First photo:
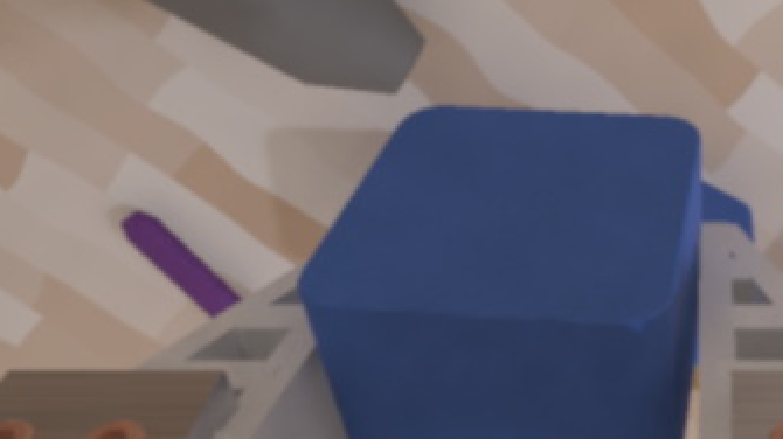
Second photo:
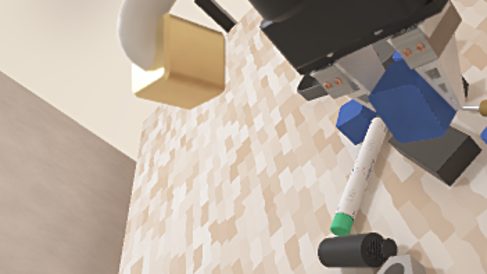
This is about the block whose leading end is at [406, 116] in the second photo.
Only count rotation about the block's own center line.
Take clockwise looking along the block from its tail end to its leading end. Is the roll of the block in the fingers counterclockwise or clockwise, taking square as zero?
Counterclockwise

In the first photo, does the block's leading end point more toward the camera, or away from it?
Toward
